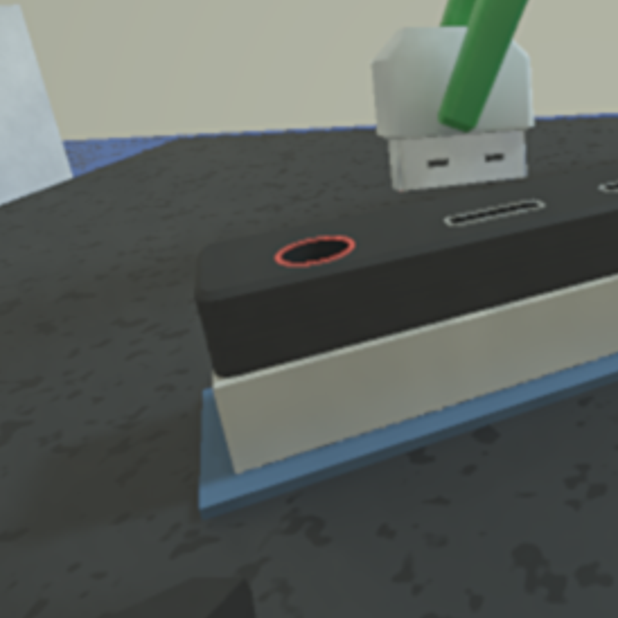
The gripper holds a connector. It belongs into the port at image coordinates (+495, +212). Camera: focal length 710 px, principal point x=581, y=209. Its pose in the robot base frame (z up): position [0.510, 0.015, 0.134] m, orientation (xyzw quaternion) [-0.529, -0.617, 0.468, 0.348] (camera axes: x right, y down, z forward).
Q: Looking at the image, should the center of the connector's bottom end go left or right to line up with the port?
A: right
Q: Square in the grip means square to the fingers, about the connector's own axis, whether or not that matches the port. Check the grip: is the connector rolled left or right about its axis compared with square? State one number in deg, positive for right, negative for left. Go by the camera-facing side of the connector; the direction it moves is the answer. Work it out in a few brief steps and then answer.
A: Across its leading end, its midline runs from x=396, y=190 to x=522, y=176
Square in the fingers, that would run from x=393, y=189 to x=525, y=176
So it's rolled about 7° right
Answer: +7
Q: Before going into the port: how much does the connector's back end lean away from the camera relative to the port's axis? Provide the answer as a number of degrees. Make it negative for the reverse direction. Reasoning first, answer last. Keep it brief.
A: If it were straight, the connector would be seen about 74° from end-on
It's seen about 83° from end-on
Its back end leans 83 - 74 = 9° away from the camera, so its leading end points towards the camera
Answer: +9
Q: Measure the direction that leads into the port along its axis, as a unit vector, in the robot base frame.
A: [0.00, 0.00, -1.00]
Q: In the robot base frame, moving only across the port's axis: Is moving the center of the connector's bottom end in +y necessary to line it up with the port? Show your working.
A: Move right ≈ 7.1 mm, along [-0.36, 0.93, 0.00]
Move away from the camera ≈ 63.4 mm, along [-0.93, -0.36, 0.00]
y: 7.1 × 0.93 + 63.4 × -0.36 = -16.2 mm
Answer: no
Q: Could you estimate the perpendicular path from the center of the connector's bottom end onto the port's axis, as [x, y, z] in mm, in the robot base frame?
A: [-61.7, -16.2, 0.0]
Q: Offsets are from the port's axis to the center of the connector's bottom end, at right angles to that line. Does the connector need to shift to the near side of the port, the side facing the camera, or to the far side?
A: far
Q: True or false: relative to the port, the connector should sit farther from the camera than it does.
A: True
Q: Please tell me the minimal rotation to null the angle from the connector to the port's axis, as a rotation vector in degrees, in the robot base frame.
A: [0, 9, 0]
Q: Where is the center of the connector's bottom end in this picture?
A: x=462, y=182
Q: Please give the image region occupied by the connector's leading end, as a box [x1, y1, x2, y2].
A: [391, 174, 529, 192]
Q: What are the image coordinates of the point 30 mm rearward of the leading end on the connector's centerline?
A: x=451, y=32
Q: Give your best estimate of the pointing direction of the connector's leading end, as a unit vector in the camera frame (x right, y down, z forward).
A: [0.04, 0.98, 0.17]
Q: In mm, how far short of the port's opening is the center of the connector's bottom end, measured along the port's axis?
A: 28.1 mm
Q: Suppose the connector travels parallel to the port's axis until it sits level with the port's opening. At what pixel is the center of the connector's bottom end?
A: x=477, y=306
